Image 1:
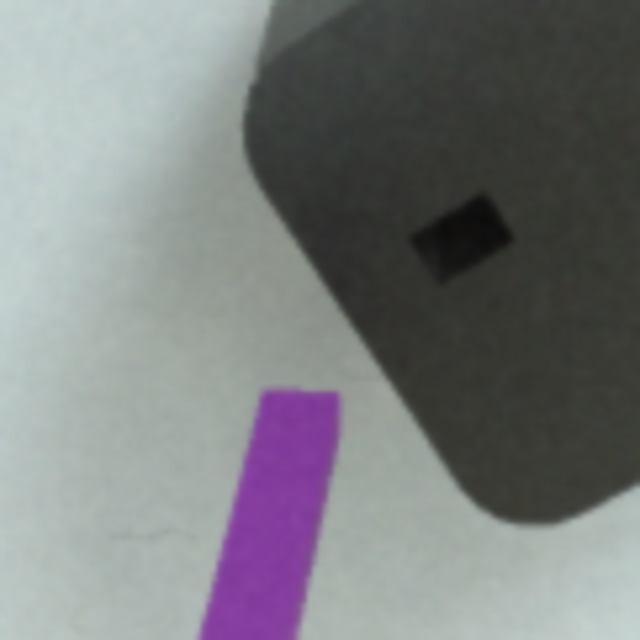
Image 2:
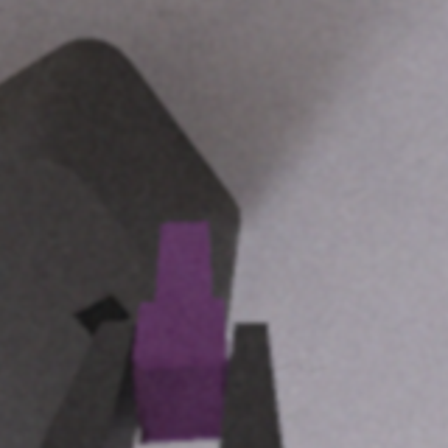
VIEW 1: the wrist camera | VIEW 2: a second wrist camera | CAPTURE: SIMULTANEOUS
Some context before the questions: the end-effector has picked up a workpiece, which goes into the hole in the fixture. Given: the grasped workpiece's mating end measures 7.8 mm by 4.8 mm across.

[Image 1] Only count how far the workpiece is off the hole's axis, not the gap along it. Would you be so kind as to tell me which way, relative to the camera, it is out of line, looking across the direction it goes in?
Away from the camera

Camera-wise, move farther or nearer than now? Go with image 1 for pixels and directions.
Nearer

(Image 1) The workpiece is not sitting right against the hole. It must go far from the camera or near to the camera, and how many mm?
Near to the camera, by 17.8 mm.

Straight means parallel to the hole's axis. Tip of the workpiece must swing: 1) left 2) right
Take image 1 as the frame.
1

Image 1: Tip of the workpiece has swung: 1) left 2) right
2

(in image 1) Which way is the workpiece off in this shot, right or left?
It's off to the left.

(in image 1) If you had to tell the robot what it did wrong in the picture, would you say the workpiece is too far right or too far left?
I'd say it's too far left.

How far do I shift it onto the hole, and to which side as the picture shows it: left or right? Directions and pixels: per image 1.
15.2 mm to the right

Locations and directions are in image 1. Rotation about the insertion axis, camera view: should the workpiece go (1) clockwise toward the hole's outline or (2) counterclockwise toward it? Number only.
2

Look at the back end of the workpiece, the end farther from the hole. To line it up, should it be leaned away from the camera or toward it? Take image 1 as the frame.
Toward it

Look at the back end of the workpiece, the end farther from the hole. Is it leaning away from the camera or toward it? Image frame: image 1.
Away

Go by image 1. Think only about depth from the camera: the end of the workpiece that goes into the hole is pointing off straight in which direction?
Toward the camera
